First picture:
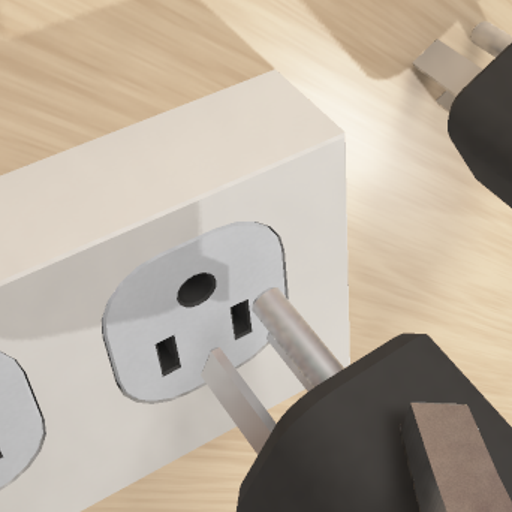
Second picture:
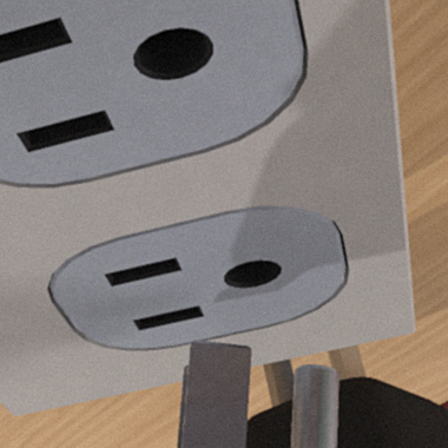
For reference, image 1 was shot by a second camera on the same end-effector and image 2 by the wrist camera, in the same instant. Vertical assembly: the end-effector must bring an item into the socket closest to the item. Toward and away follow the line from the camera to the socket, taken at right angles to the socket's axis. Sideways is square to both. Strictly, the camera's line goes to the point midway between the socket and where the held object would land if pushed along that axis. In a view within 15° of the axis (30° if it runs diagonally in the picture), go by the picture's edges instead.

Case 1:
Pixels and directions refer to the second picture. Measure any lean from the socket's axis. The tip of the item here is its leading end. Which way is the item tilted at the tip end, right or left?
Right

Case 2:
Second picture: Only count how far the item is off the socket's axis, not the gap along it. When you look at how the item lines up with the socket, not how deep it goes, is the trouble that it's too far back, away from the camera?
Yes

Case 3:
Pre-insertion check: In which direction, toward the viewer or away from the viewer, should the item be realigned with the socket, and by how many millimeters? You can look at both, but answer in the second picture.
Toward the viewer, 4.0 mm

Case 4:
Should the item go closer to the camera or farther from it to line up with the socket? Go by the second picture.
Closer

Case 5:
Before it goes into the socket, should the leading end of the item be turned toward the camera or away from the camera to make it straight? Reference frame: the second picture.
away

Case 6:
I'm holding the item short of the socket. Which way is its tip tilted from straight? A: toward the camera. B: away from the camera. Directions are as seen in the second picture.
A

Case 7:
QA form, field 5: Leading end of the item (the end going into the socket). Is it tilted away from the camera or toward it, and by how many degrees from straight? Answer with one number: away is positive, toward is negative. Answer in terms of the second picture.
-9°

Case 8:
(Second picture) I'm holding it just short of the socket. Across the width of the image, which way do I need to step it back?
To the left.
